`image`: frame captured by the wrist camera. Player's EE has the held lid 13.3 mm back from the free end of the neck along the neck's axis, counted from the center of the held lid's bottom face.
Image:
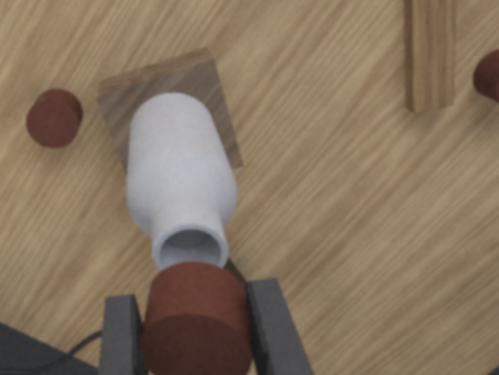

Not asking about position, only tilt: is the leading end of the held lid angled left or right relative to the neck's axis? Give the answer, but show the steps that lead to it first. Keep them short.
Leading end at (197, 299)
10 mm back along its center line: (195, 329)
If it were straight, that would be at (201, 328)
The difference has a component of 6.0 px left
At about 3.91 px/mm, that's 6.0 / 3.91 = 1.5 mm
Its rear end leans asin(1.5 / 10) = 9° that way, so its leading end points right
Answer: Right

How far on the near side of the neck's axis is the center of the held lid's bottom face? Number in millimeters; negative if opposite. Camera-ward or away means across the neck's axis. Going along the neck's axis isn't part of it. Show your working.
Leading end at (197, 299), neck at (190, 254)
Gap along the axis ≈ 13.3 mm
Pushed straight on, it lands at (192, 266)
Its miss has a component of 11.4 px to the far side
Scale that way ≈ 2.67 px/mm
Offset = 11.4 / 2.67 = 4.3 mm
Answer: -4.3
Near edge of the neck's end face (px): (185, 224)
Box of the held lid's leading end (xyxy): [149, 260, 247, 334]
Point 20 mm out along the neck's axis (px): (198, 306)
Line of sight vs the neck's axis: 40°
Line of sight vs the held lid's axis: 46°
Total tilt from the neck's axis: 9°
